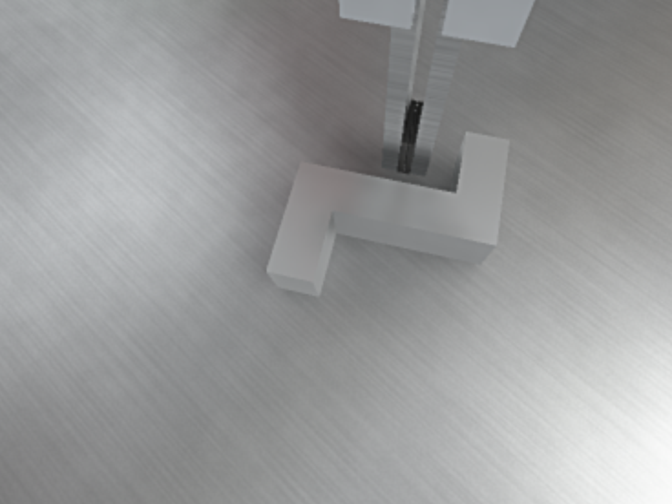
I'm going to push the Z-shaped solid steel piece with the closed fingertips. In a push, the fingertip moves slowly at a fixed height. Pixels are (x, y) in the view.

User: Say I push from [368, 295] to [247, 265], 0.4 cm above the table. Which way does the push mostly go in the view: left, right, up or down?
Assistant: left

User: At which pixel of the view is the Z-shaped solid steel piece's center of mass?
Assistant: [392, 214]

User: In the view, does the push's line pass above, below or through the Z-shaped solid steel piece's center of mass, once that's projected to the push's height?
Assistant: Below it

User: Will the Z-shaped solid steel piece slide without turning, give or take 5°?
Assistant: No
